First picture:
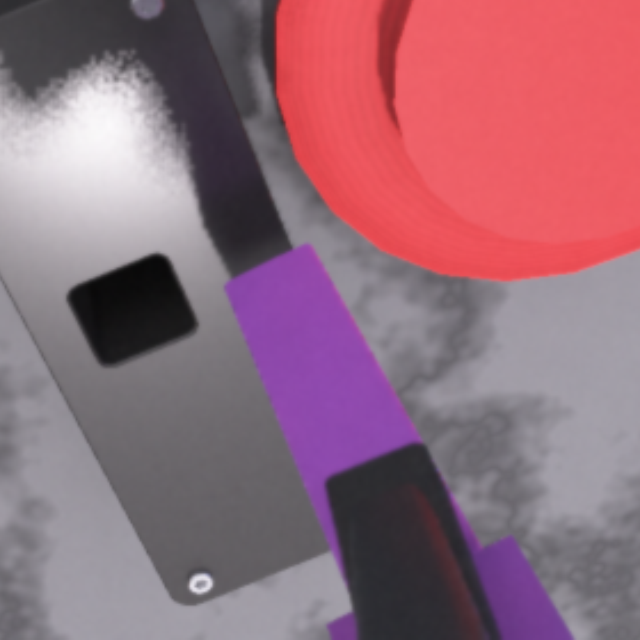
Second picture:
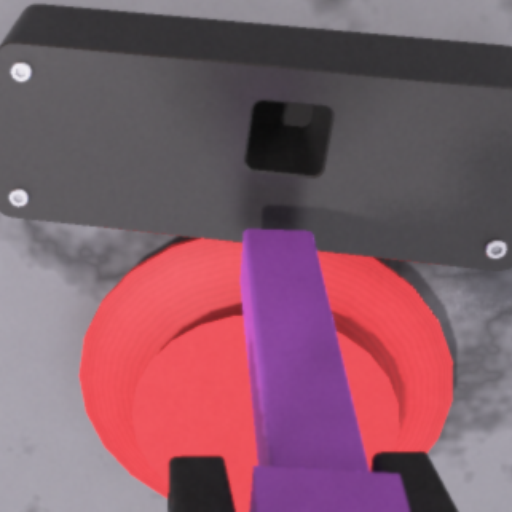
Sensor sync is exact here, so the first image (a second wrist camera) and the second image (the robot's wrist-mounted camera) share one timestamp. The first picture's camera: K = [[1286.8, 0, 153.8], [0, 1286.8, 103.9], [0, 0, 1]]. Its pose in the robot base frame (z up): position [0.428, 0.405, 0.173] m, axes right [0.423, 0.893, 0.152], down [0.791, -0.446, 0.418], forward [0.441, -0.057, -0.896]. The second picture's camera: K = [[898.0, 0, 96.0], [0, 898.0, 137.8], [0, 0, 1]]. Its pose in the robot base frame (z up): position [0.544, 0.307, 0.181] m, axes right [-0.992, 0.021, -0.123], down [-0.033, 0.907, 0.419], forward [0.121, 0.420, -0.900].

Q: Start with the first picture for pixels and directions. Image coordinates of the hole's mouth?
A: x=133, y=311
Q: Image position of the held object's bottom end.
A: x=283, y=297
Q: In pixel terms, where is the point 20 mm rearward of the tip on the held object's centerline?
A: x=326, y=385
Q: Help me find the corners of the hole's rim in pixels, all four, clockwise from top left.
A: x=65, y=292, x=163, y=251, x=199, y=330, x=104, y=369
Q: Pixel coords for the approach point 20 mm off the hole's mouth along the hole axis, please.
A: x=155, y=402
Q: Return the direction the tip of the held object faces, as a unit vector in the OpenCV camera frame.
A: [-0.16, -0.38, 0.91]
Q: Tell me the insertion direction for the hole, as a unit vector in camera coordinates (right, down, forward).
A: [-0.15, -0.42, 0.90]
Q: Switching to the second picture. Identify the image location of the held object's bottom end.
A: x=275, y=257
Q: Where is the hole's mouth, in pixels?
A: x=288, y=139
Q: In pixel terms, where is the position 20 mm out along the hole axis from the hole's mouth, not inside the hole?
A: x=296, y=189
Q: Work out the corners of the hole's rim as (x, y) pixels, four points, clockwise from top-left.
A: x=254, y=100, x=333, y=108, x=321, y=177, x=244, y=169
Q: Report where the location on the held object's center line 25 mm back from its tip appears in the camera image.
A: x=289, y=343
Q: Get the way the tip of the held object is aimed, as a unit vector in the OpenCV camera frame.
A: [0.09, -0.44, 0.89]
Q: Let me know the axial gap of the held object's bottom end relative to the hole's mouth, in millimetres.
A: 9.9
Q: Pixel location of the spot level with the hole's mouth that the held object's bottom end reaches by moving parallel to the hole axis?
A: x=272, y=230
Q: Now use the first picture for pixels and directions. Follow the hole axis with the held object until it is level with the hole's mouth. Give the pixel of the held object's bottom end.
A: x=266, y=258
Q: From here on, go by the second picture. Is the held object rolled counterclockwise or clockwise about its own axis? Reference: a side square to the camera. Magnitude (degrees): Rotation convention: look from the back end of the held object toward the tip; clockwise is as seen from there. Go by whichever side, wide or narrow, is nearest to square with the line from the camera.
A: 12° clockwise
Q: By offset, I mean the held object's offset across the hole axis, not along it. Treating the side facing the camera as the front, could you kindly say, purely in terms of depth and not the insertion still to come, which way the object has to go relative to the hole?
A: Toward the front
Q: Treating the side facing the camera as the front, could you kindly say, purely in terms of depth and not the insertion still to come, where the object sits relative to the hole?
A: Behind it
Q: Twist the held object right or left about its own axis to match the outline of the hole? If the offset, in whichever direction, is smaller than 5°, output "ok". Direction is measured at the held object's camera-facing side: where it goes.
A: ok
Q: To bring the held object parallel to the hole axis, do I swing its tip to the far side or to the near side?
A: far side
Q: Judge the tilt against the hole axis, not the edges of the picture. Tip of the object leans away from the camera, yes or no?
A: No
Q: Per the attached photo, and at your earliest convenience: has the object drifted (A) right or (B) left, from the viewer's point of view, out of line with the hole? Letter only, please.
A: B
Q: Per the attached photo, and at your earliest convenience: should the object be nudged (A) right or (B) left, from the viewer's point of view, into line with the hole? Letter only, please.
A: A
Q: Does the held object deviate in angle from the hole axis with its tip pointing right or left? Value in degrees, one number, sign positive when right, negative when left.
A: -2
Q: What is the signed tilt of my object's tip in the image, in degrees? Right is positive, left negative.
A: -2°
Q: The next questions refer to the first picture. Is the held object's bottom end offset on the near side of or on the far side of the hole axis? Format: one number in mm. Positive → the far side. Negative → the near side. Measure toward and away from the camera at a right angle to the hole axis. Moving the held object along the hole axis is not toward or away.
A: -1.4
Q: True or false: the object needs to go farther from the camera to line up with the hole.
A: True
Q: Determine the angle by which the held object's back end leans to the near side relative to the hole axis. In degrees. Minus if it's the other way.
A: 2
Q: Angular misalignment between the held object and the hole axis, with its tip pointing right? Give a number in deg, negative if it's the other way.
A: -1
